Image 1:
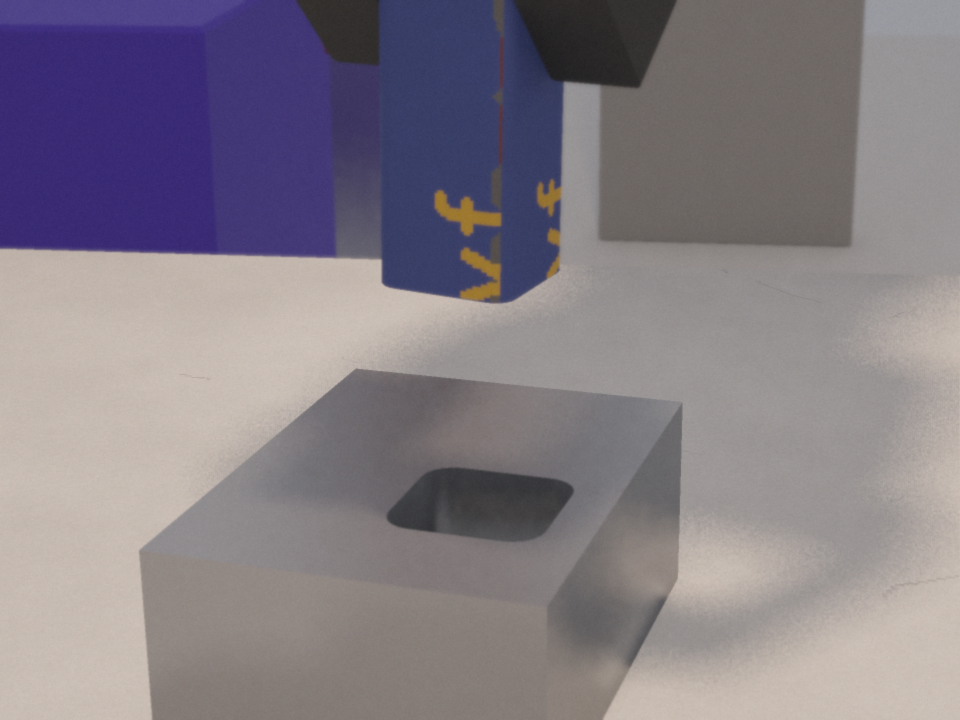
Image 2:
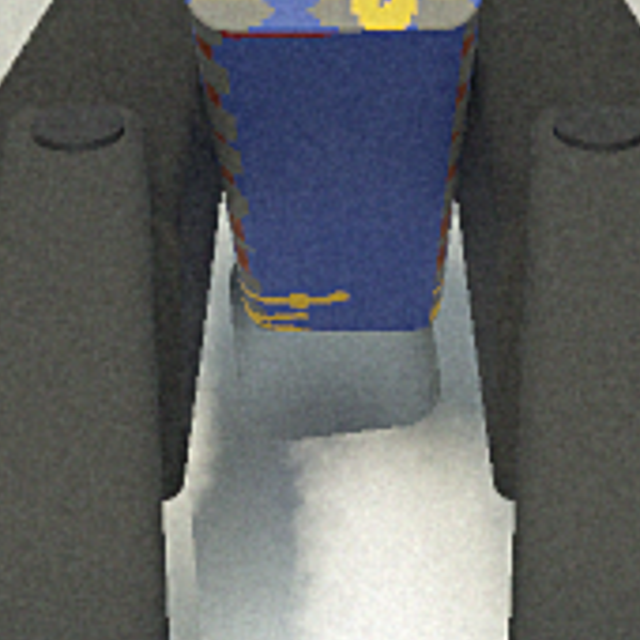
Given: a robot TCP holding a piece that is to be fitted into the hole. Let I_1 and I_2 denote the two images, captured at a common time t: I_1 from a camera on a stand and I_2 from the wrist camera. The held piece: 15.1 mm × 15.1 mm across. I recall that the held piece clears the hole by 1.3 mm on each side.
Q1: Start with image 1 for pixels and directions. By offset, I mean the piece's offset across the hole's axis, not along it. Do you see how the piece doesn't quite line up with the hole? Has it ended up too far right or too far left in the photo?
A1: It's ended up too far left.
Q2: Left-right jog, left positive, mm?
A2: -0.8 mm
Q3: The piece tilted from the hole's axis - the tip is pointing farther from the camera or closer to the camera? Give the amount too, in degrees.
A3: 0°
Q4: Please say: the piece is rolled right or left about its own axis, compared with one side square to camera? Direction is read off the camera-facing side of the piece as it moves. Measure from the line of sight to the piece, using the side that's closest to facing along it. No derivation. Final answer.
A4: Left
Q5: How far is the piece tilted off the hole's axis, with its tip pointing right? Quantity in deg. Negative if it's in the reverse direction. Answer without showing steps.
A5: -1
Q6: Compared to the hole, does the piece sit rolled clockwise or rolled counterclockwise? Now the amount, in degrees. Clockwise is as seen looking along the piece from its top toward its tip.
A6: Clockwise, 7°
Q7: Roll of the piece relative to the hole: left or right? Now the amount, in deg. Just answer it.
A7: Left, 7°
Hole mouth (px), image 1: [481, 502]
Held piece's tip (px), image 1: [471, 277]
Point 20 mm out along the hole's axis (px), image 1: [479, 328]
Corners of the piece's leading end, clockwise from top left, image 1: [373, 286], [439, 250], [566, 268], [506, 306]
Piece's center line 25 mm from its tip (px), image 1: [473, 37]
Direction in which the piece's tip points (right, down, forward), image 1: [-0.01, 0.94, 0.33]
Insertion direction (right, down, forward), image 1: [0.01, 0.94, 0.33]
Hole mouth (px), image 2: [333, 332]
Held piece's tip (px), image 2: [342, 235]
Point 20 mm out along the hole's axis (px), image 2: [336, 267]
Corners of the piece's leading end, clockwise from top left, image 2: [248, 143], [437, 142], [442, 331], [243, 331]
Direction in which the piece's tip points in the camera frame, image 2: [0.01, 0.48, 0.88]
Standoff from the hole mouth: 25.9 mm
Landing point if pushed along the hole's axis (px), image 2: [339, 323]
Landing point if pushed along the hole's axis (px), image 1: [474, 504]
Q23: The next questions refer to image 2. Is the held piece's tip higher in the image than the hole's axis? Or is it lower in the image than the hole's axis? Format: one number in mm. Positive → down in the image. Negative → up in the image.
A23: -0.8
